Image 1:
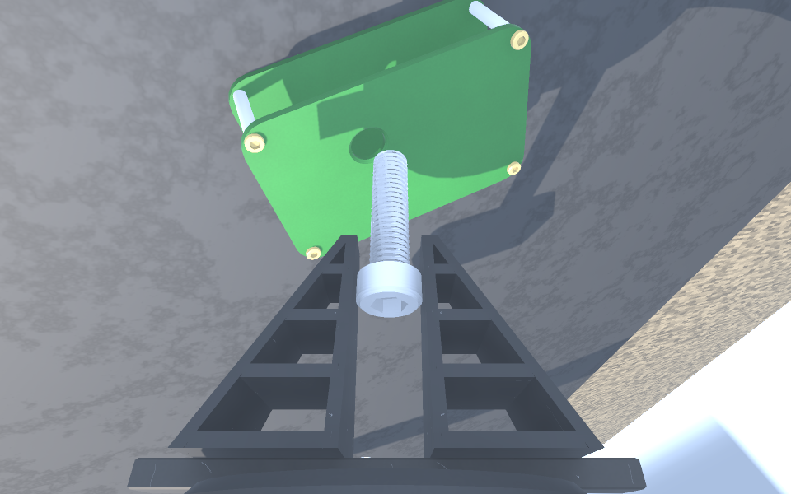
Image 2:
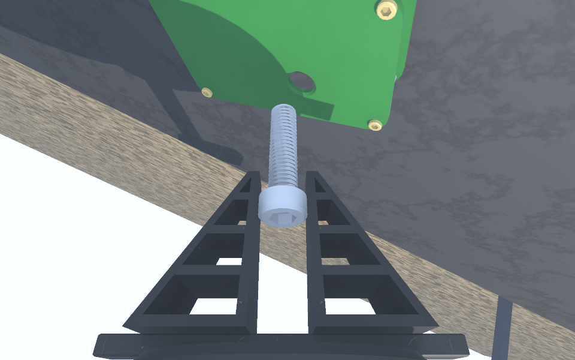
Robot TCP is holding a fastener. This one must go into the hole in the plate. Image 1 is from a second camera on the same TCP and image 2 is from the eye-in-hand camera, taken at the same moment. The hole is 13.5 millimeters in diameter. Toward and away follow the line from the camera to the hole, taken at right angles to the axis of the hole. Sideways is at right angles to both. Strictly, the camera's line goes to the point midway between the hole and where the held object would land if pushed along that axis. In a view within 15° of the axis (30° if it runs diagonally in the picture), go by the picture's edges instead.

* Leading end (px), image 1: (390, 161)
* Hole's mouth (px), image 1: (369, 146)
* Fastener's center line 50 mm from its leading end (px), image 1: (389, 289)
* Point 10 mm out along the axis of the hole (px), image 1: (378, 161)
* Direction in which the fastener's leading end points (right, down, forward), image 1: [0.00, -0.83, 0.55]
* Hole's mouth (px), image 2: (300, 84)
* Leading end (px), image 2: (283, 112)
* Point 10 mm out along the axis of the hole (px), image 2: (292, 99)
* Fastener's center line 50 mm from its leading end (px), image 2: (282, 207)
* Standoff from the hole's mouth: 16 mm
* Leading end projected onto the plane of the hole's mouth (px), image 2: (295, 87)
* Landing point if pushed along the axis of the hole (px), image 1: (374, 137)
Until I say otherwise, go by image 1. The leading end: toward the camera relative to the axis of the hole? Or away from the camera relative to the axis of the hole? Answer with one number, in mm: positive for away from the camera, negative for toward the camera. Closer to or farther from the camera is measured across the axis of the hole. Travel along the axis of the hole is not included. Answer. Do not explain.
-2
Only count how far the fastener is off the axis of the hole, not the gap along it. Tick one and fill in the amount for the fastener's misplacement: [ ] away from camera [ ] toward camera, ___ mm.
Toward camera, 2 mm
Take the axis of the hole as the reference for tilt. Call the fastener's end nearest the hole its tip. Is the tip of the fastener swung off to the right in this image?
Yes.
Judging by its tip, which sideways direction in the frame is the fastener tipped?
Right
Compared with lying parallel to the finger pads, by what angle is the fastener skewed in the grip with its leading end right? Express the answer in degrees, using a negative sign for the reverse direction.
0.0
